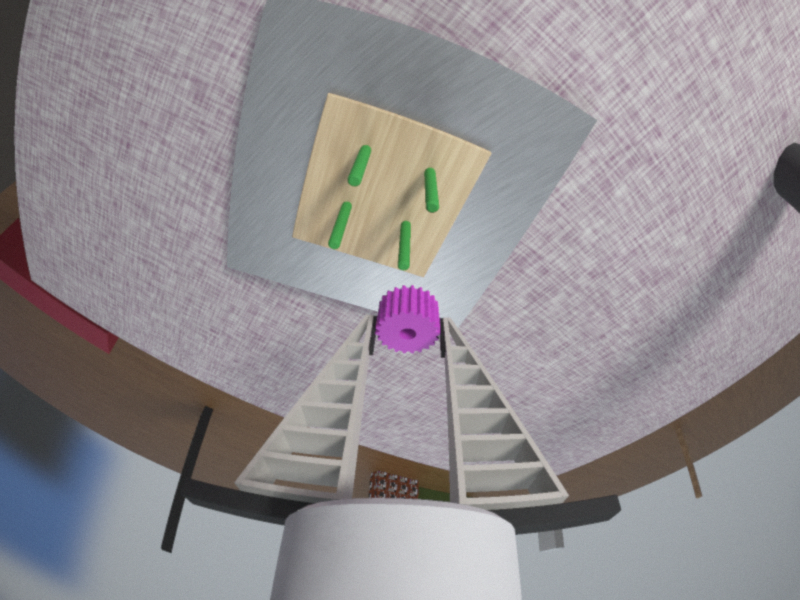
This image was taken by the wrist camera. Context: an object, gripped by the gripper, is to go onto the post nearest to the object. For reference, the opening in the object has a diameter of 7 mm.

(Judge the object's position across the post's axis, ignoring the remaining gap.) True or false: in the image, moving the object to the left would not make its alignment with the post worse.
True
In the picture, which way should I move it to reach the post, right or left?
left
